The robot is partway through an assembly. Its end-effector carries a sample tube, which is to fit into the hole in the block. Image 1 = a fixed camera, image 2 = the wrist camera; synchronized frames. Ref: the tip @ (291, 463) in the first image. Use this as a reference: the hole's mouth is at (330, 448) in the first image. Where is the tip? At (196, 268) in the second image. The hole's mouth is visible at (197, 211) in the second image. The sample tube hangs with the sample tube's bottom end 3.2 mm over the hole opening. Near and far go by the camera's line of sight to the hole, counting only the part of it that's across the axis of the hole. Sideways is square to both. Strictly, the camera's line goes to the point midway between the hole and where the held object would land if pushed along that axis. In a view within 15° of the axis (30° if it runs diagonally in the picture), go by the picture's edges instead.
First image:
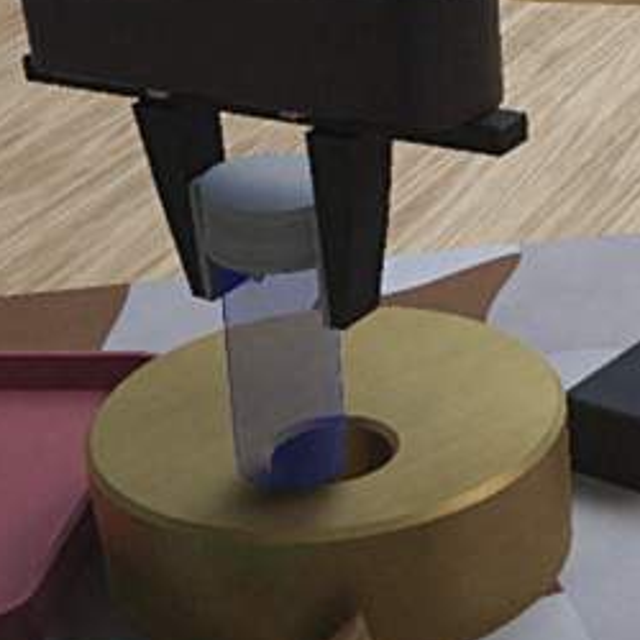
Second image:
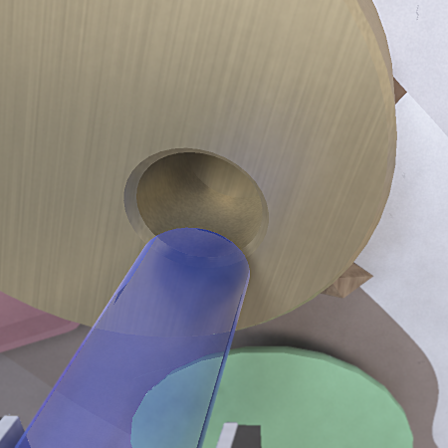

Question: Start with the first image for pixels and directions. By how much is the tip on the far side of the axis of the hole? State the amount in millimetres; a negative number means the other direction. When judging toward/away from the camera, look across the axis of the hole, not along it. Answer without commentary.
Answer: -10.3

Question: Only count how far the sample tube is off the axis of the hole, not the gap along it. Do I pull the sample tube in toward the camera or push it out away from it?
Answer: Push it out away from the camera, 10.3 mm.

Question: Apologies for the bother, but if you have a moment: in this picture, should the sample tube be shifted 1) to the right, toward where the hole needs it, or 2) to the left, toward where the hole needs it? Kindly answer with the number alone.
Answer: 1

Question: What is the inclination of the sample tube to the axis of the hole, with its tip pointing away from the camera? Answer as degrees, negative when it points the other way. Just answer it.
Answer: +3

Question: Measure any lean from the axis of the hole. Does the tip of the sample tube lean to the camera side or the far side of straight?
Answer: It leans to the far side, by 3°.

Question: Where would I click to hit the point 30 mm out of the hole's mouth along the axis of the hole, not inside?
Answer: (315, 332)

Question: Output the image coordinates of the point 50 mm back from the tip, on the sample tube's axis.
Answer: (277, 263)

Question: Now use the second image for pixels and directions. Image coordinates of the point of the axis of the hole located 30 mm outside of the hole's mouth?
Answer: (131, 306)

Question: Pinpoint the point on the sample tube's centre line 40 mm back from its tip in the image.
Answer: (121, 435)

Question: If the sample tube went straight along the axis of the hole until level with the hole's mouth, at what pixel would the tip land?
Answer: (201, 260)

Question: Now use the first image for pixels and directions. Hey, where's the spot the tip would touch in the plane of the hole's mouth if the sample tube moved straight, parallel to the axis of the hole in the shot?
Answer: (292, 475)
